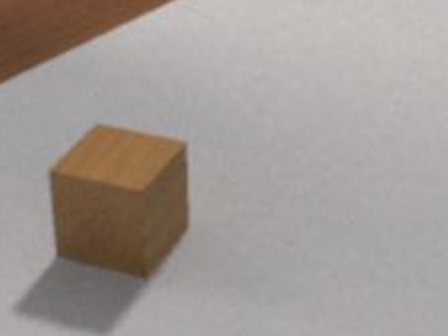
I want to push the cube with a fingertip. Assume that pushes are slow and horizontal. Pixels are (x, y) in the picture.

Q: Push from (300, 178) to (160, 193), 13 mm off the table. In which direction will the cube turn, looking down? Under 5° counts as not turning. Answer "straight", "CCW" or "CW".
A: CCW
